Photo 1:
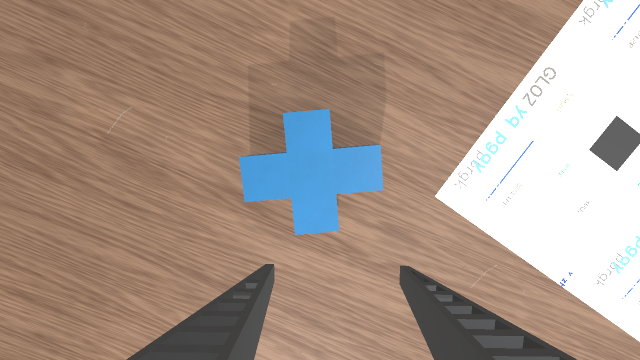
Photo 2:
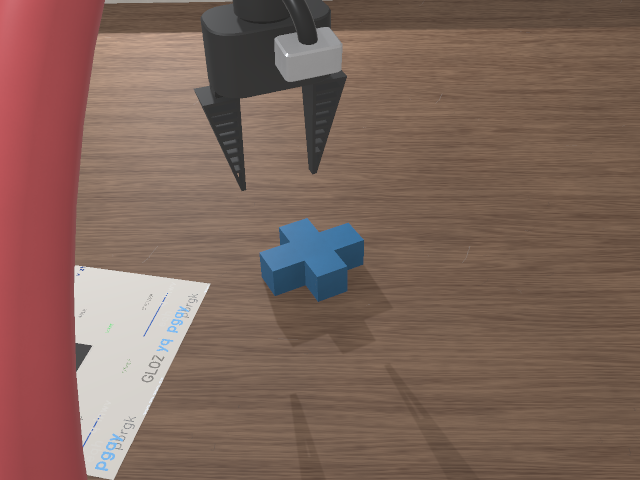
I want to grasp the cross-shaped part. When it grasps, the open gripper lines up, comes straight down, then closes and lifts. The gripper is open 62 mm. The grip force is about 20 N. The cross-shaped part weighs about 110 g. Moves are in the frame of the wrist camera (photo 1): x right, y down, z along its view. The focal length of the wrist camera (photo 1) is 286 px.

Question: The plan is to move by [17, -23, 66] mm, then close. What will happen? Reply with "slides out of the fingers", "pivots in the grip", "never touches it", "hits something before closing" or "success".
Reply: hits something before closing

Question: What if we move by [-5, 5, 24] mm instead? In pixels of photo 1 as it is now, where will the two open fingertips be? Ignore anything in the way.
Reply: [271, 267] and [378, 268]

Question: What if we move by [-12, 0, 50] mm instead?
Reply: [268, 248] and [361, 249]

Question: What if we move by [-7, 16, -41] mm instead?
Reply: [235, 356] and [412, 358]

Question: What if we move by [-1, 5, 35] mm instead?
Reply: [282, 262] and [382, 264]

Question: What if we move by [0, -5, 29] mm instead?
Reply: [282, 248] and [386, 249]

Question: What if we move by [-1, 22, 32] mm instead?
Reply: [280, 292] and [383, 293]

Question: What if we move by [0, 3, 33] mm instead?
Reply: [282, 259] and [384, 261]

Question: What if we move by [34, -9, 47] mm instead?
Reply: [337, 235] and [431, 237]
